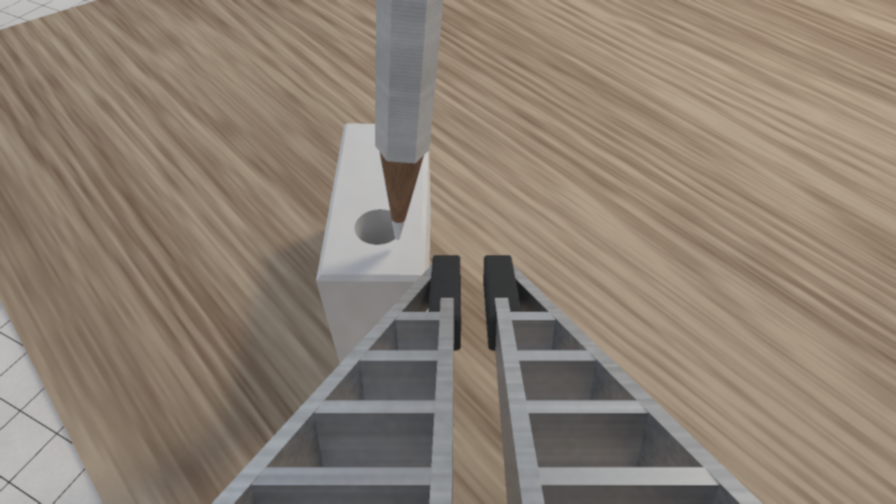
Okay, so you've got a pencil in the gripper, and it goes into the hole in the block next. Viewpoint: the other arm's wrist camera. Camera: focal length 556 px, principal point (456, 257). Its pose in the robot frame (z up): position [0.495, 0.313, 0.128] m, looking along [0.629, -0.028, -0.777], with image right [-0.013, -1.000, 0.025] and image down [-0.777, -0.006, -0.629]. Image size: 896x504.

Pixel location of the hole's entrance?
(378, 226)
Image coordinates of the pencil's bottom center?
(397, 238)
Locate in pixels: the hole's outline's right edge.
(402, 224)
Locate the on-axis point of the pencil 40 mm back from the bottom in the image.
(406, 59)
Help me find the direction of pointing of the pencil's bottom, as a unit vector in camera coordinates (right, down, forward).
[-0.11, 0.69, 0.72]
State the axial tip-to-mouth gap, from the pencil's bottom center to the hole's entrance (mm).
2.7 mm
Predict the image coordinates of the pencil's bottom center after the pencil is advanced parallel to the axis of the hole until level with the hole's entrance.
(398, 246)
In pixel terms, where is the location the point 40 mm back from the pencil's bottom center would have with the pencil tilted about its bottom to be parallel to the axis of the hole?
(382, 68)
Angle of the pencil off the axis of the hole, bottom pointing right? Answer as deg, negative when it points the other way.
-6
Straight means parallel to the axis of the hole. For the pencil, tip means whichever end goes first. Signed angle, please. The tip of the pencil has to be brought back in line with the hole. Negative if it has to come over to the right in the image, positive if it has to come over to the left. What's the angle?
-6°
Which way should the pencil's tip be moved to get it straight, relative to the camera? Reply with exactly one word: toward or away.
away
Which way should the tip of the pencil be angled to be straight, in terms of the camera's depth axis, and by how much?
Away from the camera, 4°
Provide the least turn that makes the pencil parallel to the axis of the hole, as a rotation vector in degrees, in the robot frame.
[-5, -5, 0]
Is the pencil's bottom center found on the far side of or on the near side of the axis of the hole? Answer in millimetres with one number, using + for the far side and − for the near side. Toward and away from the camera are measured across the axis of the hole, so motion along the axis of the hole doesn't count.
-6.3
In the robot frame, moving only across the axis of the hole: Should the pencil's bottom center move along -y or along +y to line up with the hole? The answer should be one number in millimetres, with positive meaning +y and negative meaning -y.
4.6
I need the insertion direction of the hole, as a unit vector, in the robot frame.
[0.00, 0.00, -1.00]
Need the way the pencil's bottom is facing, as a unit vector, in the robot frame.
[-0.08, 0.09, -0.99]
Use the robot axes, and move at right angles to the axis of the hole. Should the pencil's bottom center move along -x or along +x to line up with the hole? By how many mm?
+x, 5.7 mm
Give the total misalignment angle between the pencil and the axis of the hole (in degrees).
7°
